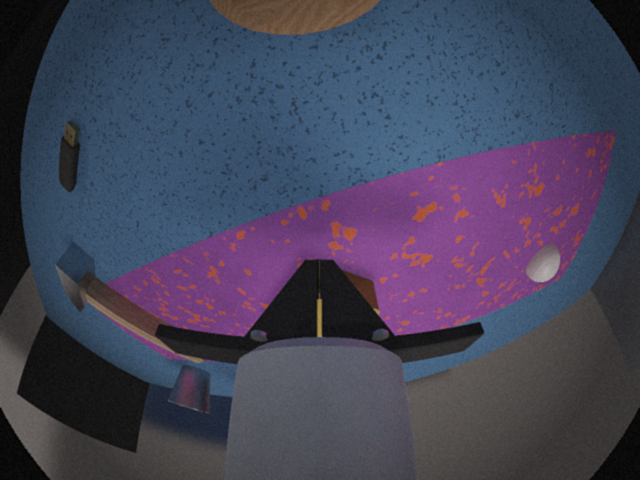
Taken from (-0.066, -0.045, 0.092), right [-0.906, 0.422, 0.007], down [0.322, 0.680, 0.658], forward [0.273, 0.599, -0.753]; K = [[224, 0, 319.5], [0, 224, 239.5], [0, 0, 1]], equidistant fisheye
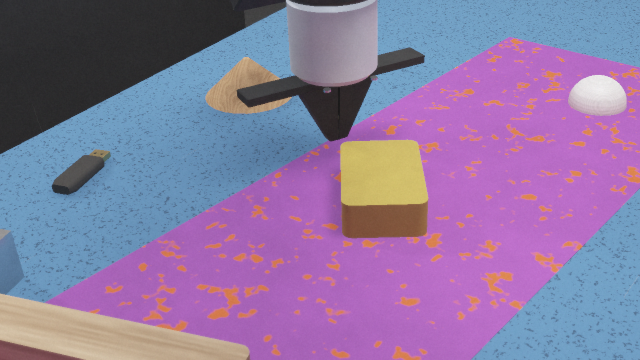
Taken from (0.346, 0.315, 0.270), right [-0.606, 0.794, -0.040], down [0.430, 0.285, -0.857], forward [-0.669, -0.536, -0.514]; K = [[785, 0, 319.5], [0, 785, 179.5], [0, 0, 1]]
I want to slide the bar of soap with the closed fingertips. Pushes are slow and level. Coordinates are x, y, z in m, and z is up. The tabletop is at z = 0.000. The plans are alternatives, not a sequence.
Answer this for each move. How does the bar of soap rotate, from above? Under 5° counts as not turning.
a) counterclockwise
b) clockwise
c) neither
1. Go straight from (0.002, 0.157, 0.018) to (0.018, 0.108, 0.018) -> b
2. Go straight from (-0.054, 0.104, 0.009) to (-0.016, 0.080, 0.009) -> a
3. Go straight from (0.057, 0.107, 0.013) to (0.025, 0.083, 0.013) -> b
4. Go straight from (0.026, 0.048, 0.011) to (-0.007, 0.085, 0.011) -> c
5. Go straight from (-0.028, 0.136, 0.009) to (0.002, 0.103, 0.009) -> b
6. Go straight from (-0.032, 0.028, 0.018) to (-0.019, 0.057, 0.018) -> c
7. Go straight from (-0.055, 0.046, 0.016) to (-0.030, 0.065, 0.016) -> c
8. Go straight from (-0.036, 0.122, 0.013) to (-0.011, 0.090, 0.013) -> c
